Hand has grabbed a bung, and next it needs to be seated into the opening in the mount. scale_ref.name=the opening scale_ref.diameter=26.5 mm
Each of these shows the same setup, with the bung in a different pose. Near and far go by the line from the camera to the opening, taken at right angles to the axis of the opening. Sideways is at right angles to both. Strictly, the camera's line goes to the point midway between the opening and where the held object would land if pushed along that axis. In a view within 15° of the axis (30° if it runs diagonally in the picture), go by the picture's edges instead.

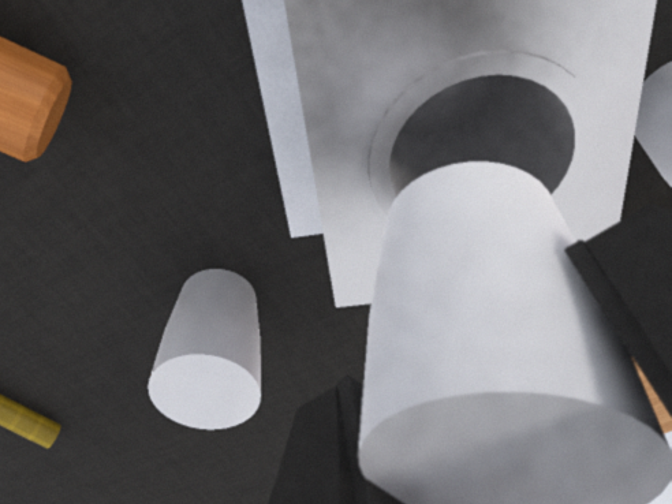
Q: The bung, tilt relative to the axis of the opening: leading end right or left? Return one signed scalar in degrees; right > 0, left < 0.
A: 9
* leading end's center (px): [467, 225]
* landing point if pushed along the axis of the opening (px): [450, 184]
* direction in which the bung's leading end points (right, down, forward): [0.17, -0.68, 0.71]

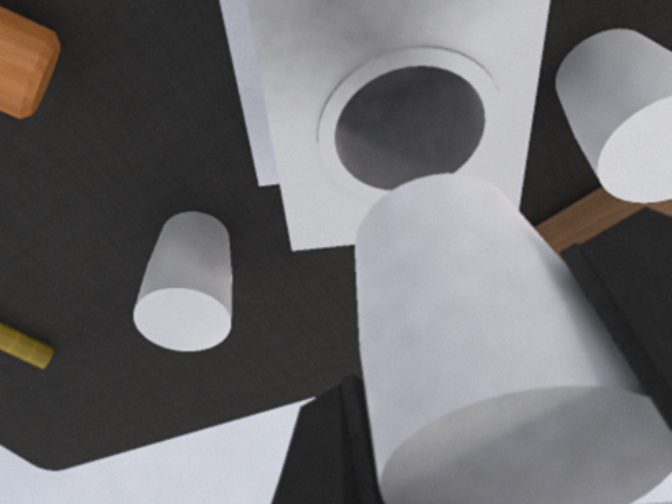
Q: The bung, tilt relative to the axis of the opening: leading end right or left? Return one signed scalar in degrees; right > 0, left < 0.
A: -4
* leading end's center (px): [433, 238]
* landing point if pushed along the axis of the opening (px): [401, 125]
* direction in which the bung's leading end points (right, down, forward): [0.00, -0.63, 0.77]

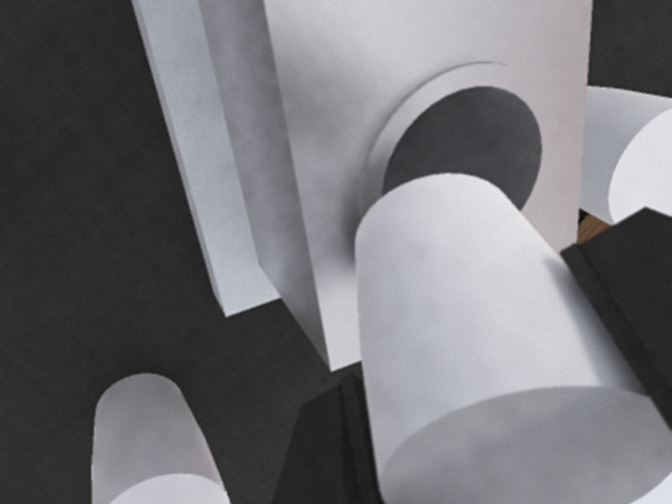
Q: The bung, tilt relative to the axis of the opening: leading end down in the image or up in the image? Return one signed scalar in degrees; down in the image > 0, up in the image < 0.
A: -21
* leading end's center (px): [433, 238]
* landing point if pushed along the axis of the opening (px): [417, 226]
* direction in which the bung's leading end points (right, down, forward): [0.00, -0.63, 0.77]

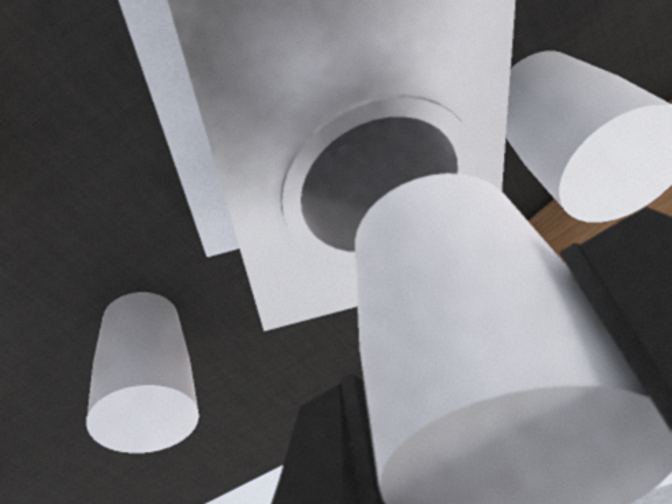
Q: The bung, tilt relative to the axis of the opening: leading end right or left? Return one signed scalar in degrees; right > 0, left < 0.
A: 8
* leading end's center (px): [433, 238]
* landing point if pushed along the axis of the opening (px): [394, 178]
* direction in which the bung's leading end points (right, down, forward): [0.00, -0.63, 0.77]

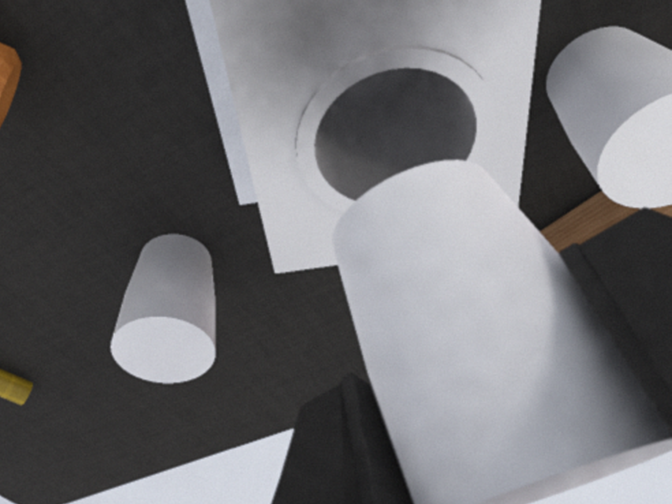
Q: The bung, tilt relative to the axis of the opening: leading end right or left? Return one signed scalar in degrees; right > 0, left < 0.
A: -8
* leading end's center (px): [409, 216]
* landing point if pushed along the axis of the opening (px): [381, 128]
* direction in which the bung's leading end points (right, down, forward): [-0.26, -0.80, 0.55]

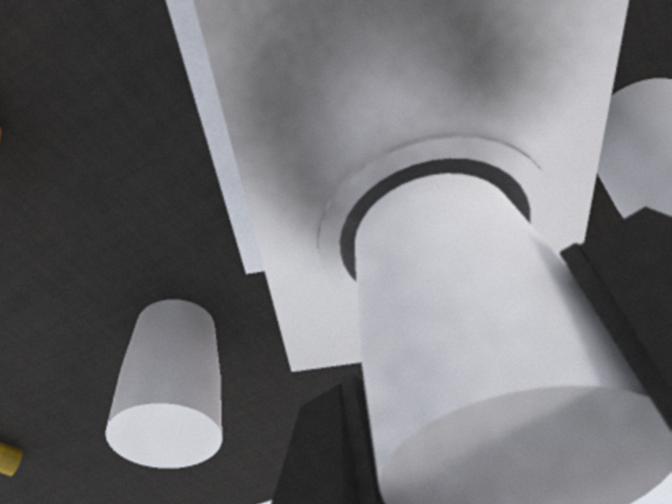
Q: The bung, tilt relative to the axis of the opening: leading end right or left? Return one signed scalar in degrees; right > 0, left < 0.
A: 0
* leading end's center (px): [433, 238]
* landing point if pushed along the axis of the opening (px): [432, 237]
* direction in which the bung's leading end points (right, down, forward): [0.00, -0.63, 0.77]

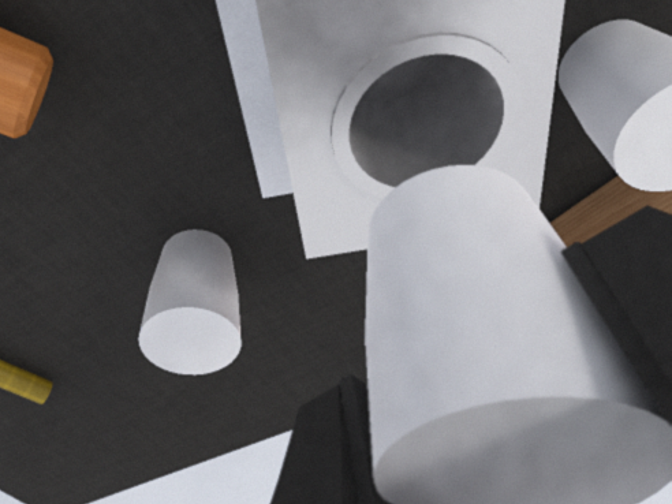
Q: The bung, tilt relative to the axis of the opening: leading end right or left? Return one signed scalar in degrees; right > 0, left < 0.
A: 5
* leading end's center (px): [448, 228]
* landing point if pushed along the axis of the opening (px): [405, 130]
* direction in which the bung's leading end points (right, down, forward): [0.06, -0.68, 0.73]

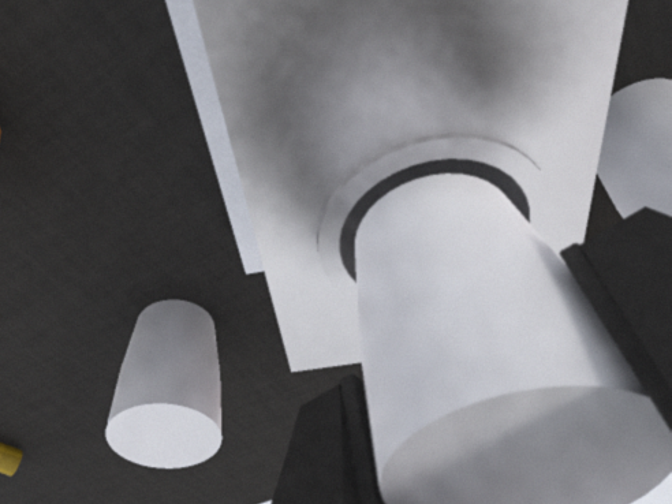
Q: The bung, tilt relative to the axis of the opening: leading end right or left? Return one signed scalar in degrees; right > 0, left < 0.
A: 0
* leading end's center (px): [433, 238]
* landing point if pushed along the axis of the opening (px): [432, 237]
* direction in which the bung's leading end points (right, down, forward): [0.00, -0.63, 0.77]
